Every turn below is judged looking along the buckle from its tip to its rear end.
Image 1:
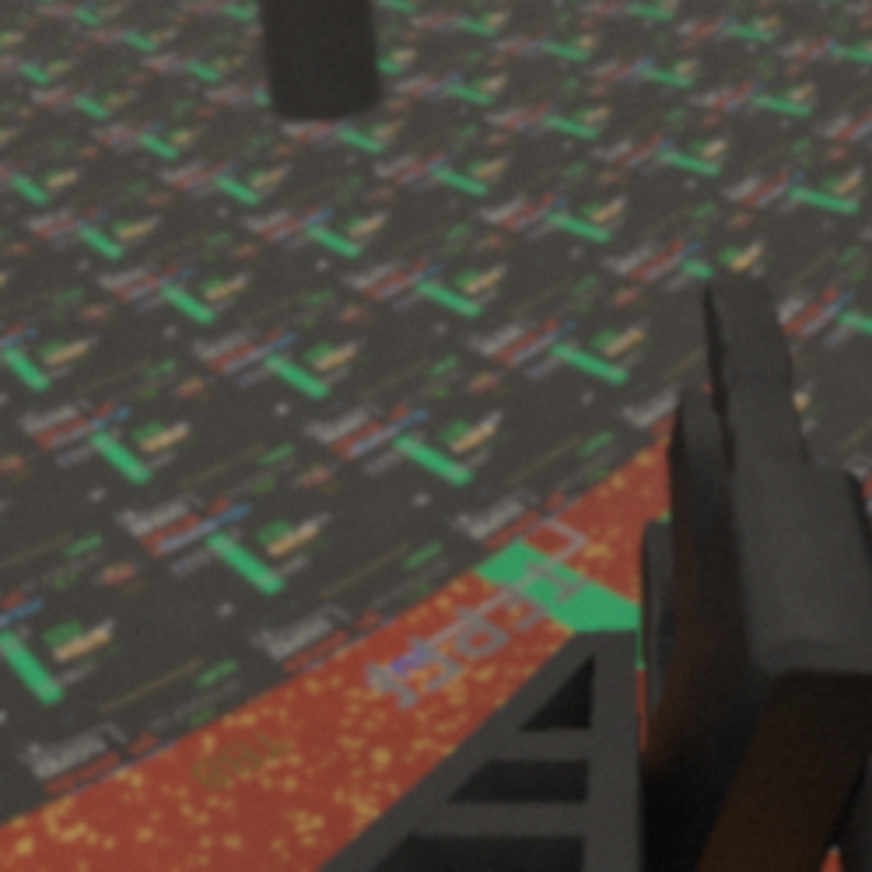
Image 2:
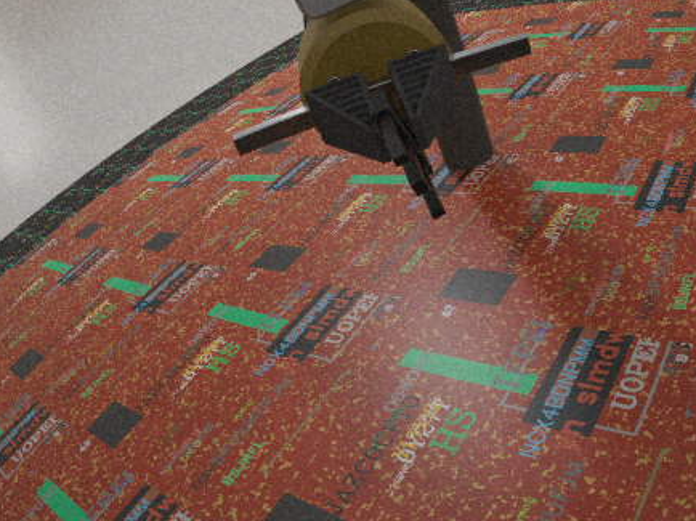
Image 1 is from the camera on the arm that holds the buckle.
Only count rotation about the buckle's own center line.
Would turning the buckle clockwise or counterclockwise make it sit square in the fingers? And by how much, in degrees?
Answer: clockwise, 14°
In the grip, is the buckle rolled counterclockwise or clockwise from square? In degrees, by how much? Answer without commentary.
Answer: counterclockwise, 14°
